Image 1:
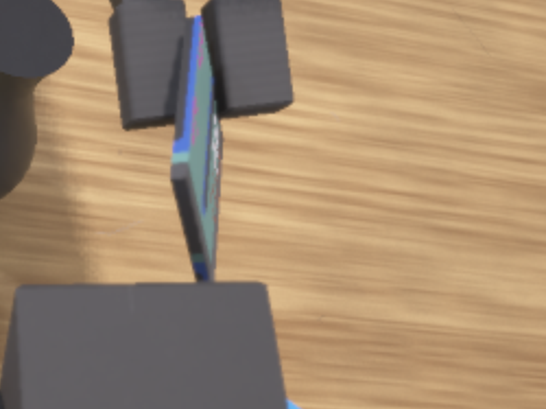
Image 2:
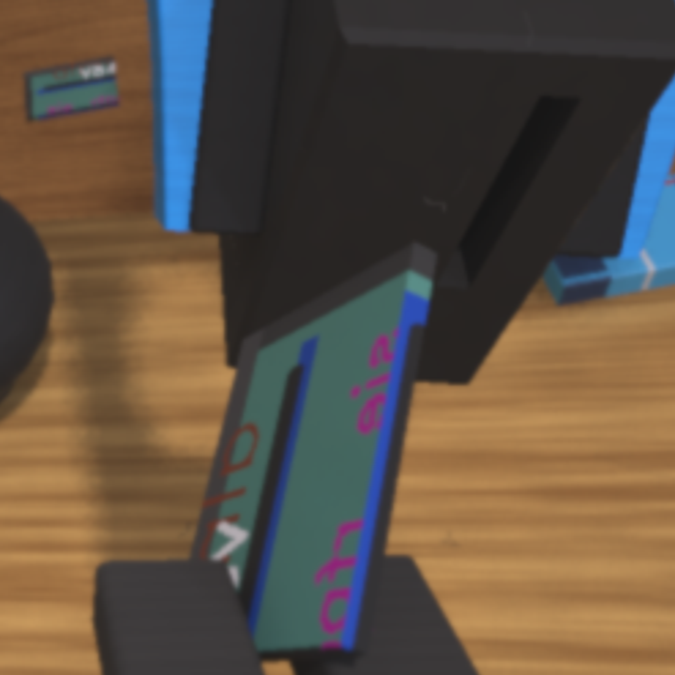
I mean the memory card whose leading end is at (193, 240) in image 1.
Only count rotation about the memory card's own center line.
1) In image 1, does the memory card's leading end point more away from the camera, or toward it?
Toward

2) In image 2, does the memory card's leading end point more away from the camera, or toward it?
Away

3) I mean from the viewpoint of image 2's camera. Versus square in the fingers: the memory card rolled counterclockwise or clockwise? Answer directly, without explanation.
Clockwise

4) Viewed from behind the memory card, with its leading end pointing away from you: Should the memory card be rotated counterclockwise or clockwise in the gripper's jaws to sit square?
Counterclockwise

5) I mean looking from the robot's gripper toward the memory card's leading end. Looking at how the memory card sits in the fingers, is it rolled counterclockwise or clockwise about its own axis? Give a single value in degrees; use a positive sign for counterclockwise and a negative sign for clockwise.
-19
